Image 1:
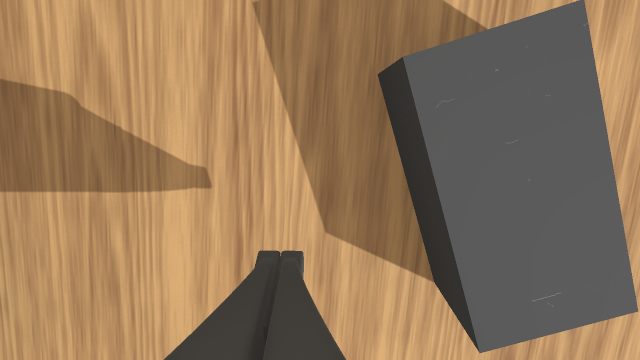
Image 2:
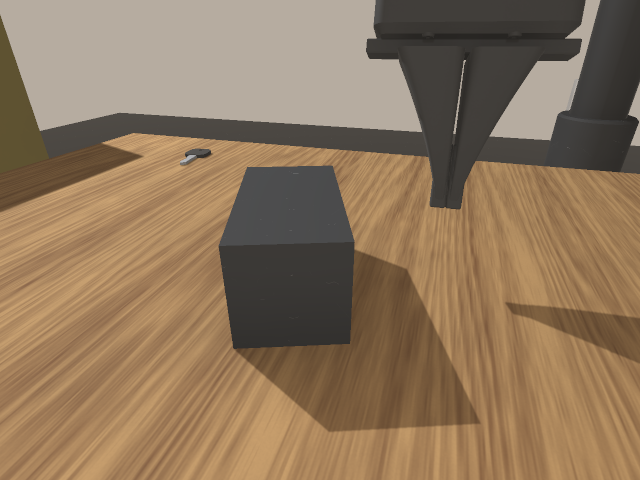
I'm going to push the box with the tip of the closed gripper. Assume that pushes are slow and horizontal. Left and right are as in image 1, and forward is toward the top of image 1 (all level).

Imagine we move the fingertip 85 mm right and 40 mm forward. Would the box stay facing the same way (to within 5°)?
No
